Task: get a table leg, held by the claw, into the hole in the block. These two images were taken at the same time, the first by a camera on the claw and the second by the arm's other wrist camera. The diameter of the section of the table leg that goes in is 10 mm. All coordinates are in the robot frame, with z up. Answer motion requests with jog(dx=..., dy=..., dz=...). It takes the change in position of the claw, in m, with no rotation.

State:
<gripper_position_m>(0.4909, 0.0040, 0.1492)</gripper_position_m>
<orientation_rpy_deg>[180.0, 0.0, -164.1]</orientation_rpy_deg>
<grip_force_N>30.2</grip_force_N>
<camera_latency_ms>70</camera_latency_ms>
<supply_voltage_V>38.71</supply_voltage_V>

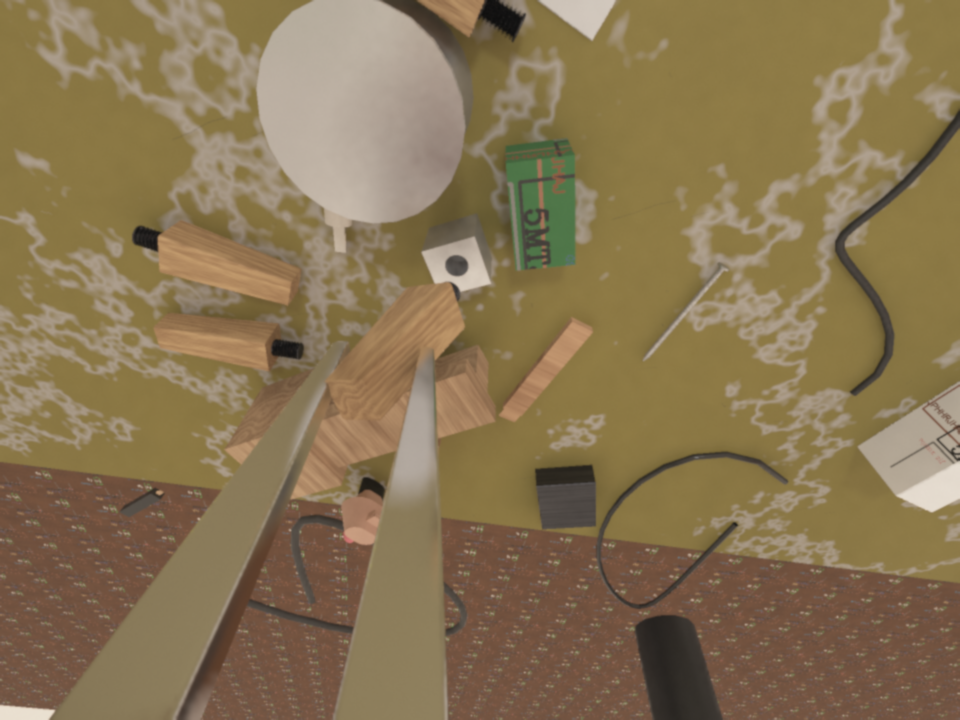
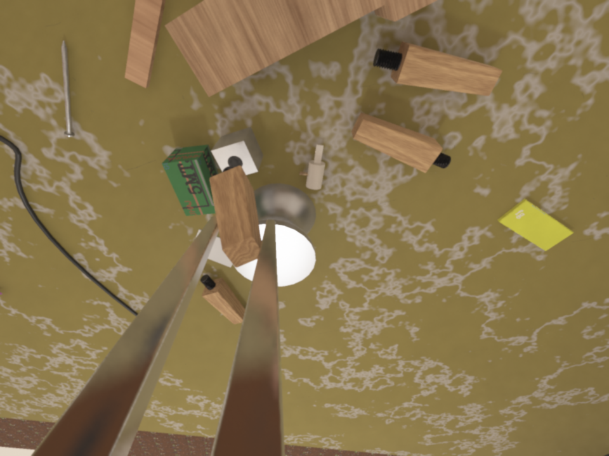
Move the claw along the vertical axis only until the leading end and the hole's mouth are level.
jog(dx=0.0000, dy=0.0000, dz=-0.0187)

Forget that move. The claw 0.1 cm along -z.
jog(dx=0.0000, dy=0.0000, dz=-0.0010)
